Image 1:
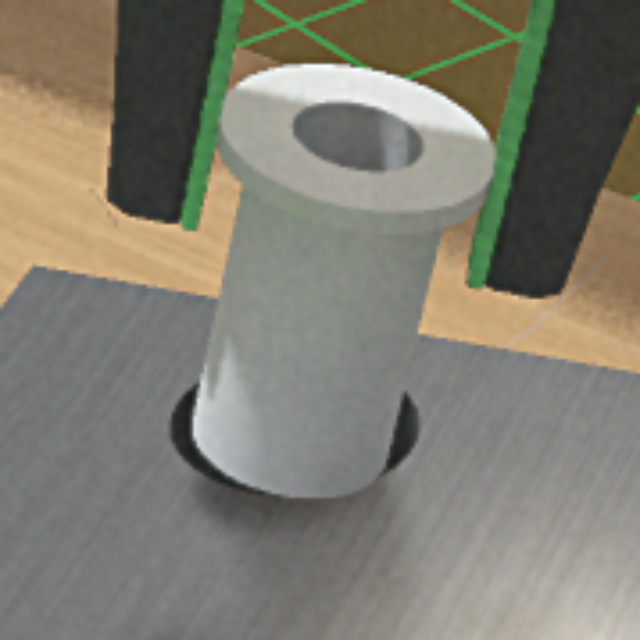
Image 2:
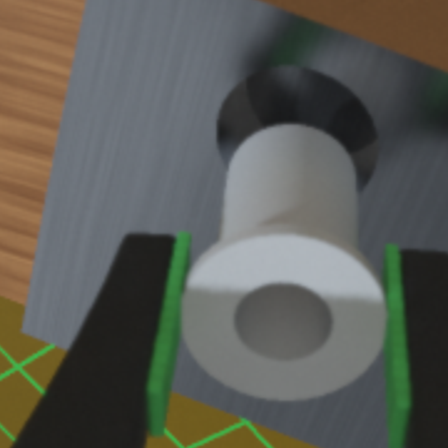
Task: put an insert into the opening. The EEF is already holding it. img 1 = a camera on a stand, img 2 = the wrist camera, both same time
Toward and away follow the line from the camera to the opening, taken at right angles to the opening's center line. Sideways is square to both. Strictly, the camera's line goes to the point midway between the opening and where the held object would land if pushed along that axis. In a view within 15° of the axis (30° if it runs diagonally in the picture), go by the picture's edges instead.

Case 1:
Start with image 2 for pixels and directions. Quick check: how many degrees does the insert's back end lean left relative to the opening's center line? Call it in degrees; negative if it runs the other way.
-10

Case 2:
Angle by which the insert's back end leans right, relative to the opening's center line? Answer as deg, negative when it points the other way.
10

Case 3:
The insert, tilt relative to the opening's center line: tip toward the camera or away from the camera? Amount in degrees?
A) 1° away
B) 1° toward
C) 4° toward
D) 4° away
D

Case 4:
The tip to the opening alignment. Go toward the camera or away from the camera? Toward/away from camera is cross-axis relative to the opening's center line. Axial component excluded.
Toward

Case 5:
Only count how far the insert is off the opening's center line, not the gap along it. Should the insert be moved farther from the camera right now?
No

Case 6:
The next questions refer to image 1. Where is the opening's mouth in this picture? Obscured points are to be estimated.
(294,424)

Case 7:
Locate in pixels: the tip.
(289,439)

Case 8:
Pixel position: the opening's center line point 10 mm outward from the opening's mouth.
(293,322)

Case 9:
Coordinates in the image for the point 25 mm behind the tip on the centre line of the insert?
(348,178)

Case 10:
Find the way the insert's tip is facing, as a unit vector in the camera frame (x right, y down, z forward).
[-0.15, 0.79, 0.59]

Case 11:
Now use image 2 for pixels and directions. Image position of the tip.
(291,181)

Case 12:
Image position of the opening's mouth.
(296,142)

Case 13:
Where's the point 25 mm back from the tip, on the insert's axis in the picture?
(284,300)

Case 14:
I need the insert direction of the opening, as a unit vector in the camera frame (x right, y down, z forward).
[0.22, -0.60, 0.76]

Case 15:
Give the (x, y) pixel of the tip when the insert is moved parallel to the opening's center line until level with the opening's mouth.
(294,174)

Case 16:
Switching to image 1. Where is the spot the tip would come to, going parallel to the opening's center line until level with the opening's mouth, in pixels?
(289,456)

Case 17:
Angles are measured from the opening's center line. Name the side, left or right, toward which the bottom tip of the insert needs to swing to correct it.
right
